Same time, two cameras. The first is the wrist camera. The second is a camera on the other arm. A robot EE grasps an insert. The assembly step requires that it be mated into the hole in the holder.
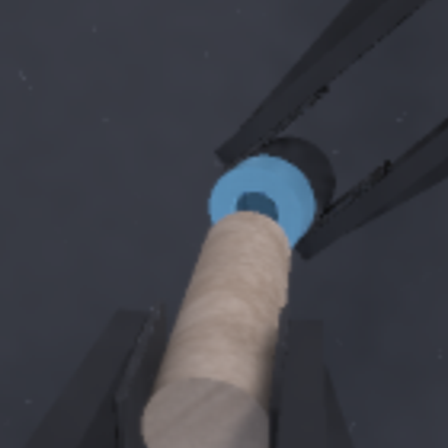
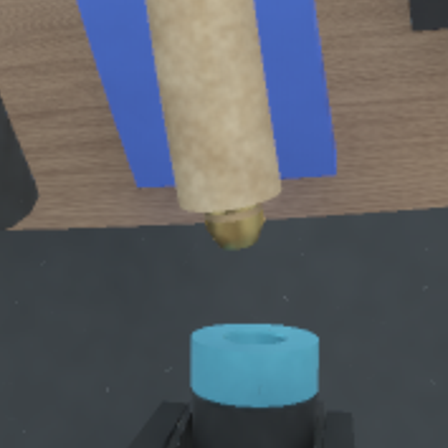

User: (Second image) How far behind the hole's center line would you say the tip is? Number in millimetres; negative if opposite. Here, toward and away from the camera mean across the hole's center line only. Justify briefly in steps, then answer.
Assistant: The second image: tip at [238, 243], hole at [255, 337]
The first image: tip at [250, 237], hole at [255, 213]
Let g be the gap along the axis, d the offset away from the second image's camera, and s the offset to the right in the second image
s ≈ -2.7 mm
In the second image it looks 13.3 mm out along the axis: 0.97 g + 0.23 d = 13.3
In the first image it looks 3.6 mm out along the axis: 0.47 g + 0.88 d + 0.04 s = 3.6
Solving: g = 14.6 mm, d = -3.6 mm
Answer: -3.6
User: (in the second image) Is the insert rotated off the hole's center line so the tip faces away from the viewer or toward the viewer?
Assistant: Away
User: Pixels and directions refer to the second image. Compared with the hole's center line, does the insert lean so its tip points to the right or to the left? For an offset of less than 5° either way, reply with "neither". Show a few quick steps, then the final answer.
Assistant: Tip at [238, 243]
30 mm back along its center line: [204, 32]
If it were straight, that would be at [246, 33]
The difference has a component of 40.8 px to the left
At about 7.1 px/mm, that's 40.8 / 7.1 = 5.7 mm
Its tail end leans asin(5.7 / 30) = 11° that way, so its tip points to the right
Answer: Right
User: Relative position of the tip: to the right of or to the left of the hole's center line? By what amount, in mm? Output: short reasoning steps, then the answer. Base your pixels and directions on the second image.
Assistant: Tip at [238, 243], hole at [255, 337]
Gap along the axis ≈ 14.6 mm
Pushed straight in, it lands at [236, 342]
Its miss has a component of 18.3 px to the left
Scale that way ≈ 6.82 px/mm
Offset = 18.3 / 6.82 = 2.7 mm
Answer: Left, 2.7 mm
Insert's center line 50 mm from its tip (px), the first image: [220, 370]
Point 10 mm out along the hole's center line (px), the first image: [236, 231]
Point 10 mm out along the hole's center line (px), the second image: [256, 271]
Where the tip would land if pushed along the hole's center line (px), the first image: [277, 211]
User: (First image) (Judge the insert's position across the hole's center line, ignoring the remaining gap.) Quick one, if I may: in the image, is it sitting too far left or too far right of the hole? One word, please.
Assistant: right
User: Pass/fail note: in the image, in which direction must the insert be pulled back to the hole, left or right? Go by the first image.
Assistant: Left
